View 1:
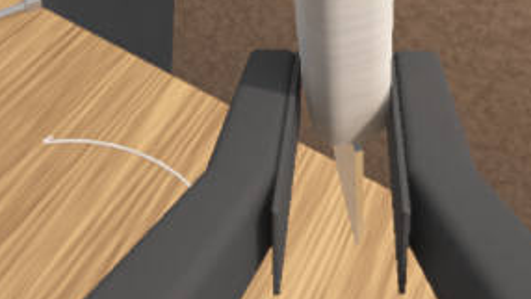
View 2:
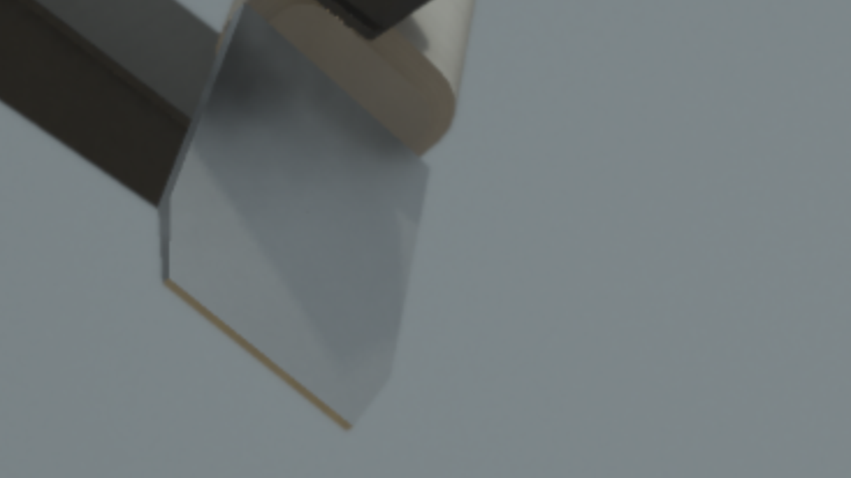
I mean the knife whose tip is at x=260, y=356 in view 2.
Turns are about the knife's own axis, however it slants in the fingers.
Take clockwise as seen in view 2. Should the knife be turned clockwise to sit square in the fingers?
No
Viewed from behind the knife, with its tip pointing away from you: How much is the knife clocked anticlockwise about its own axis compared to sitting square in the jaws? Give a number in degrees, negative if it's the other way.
15.3
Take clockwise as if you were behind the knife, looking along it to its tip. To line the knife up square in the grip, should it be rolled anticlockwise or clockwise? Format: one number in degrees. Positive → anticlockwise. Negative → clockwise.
-15.3
